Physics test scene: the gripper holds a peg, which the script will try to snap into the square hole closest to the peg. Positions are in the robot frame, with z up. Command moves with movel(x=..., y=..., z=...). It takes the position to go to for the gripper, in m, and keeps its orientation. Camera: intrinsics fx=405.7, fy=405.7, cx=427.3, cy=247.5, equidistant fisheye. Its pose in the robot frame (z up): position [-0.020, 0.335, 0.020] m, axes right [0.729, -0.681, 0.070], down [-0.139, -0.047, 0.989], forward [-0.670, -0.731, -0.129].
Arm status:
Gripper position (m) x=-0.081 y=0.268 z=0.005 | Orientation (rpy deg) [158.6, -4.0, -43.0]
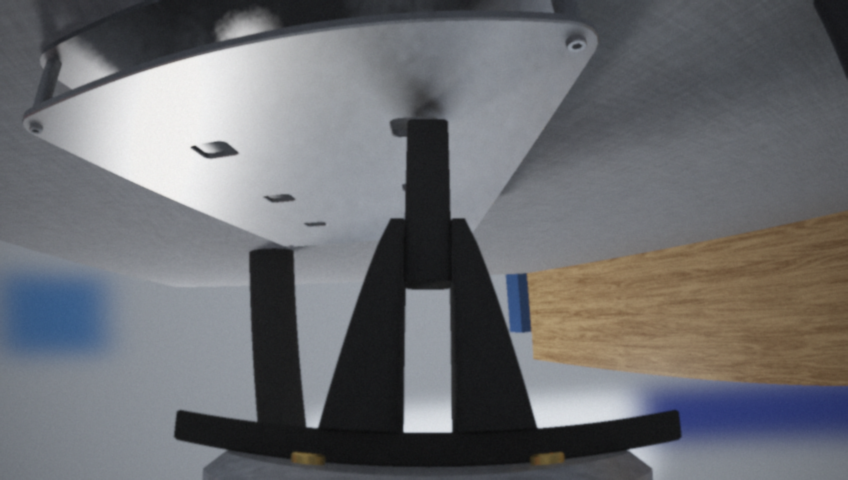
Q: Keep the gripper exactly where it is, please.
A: movel(x=-0.081, y=0.268, z=0.005)
